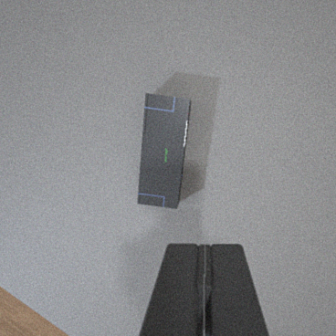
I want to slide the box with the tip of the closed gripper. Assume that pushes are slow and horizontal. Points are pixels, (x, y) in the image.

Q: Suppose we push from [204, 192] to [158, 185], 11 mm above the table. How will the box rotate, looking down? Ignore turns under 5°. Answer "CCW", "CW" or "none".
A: CW
